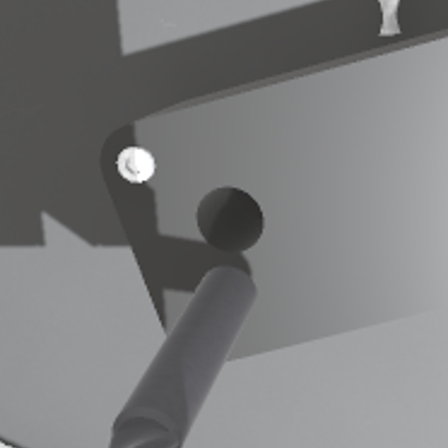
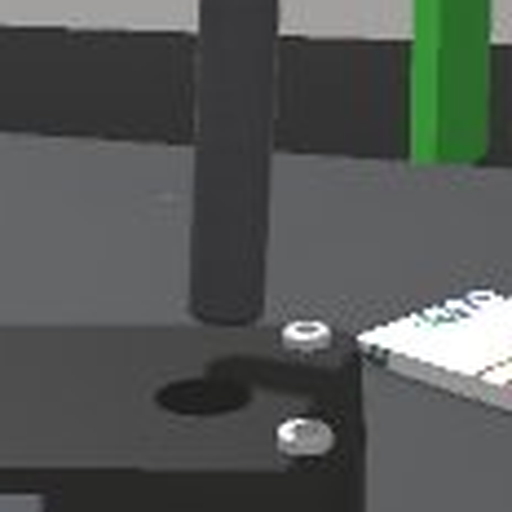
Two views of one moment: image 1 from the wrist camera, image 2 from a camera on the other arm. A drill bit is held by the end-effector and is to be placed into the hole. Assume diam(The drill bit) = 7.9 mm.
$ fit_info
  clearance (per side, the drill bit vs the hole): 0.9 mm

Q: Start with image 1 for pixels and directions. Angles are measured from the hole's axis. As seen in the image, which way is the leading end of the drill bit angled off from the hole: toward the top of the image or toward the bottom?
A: top
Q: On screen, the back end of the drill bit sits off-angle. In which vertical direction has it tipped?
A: Down
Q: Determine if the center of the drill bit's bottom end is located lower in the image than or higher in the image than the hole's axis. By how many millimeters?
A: 9 mm lower
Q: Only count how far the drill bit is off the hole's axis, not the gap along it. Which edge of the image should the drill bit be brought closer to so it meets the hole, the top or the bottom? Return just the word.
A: top
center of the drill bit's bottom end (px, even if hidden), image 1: (230,288)
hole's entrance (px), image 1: (230,220)
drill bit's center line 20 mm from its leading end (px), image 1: (190,359)
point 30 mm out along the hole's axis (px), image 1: (163,278)
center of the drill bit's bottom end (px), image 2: (225,320)
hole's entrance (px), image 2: (203,396)
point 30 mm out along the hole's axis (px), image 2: (194,91)
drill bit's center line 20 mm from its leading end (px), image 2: (234,121)
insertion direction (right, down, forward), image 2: [0.04, 0.94, 0.35]
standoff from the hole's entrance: 5 mm
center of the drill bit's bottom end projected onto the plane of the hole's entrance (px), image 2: (226,363)
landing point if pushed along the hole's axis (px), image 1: (239,279)
